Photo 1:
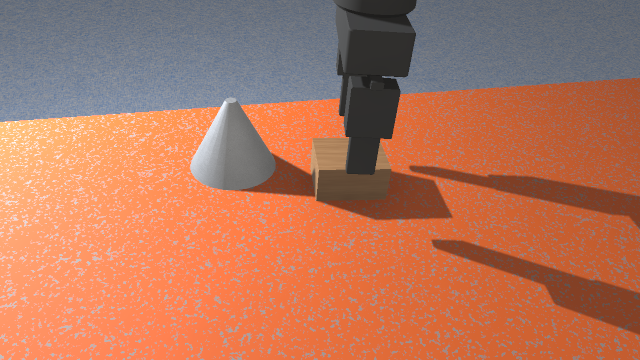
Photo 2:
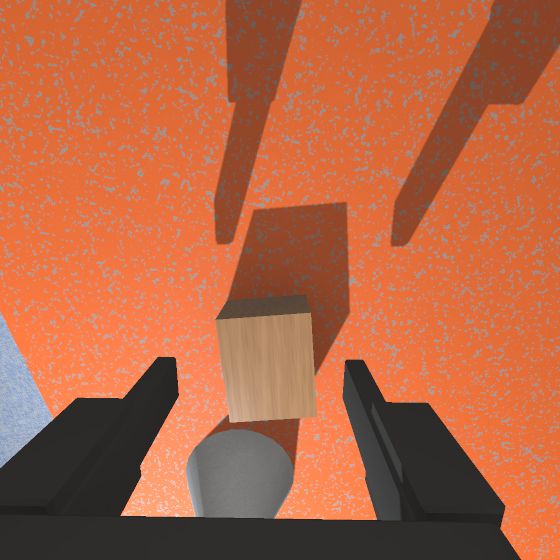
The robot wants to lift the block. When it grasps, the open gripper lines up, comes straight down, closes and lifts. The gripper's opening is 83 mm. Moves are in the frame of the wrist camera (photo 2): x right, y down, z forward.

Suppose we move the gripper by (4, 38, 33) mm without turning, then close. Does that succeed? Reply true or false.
false

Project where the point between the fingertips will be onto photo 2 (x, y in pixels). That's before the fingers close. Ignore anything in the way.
(270, 420)

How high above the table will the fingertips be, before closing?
21 mm

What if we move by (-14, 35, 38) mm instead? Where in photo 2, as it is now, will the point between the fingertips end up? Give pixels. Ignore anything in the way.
(241, 412)

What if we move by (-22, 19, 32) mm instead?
(227, 391)
